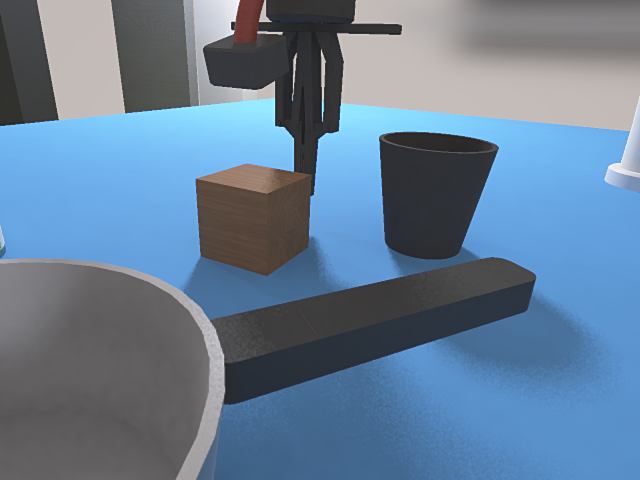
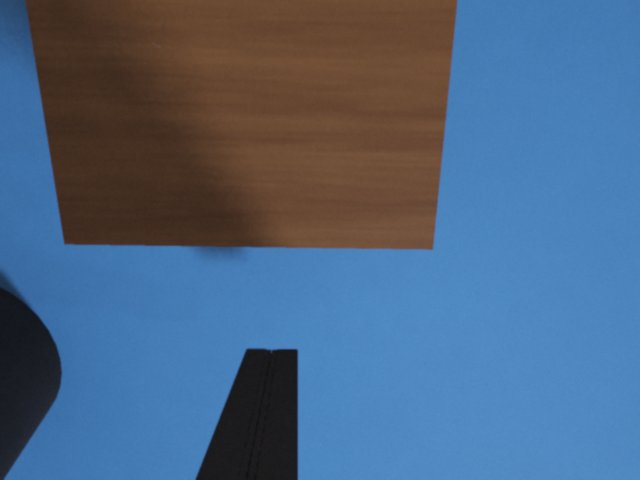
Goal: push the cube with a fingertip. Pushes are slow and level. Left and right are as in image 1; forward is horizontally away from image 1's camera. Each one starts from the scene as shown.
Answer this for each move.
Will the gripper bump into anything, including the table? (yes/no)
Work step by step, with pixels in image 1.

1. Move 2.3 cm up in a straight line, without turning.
Path of the gripper's tip: (304, 195) to (305, 167)
Height above the table: 2.6 cm to 4.9 cm
Nothing is in the way.
Answer: no

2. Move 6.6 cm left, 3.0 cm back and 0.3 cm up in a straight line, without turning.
Path of the gripper's tip: (304, 195) to (217, 198)
Height above the table: 2.6 cm to 2.9 cm
After 4.6 cm, a finger hits the cube at (247, 198).
Answer: yes

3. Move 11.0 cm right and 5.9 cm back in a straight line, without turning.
Path of the gripper's tip: (304, 195) to (455, 226)
Height above the table: 2.6 cm to 2.6 cm
After 3.6 cm, a finger hits the cup at (380, 136).
Answer: yes

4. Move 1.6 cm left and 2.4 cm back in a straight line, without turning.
Path of the gripper's tip: (304, 195) to (283, 202)
Height above the table: 2.6 cm to 2.6 cm
Nothing is in the way.
Answer: no

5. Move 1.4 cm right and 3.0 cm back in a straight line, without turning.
Path of the gripper's tip: (304, 195) to (321, 207)
Height above the table: 2.6 cm to 2.6 cm
Nothing is in the way.
Answer: no
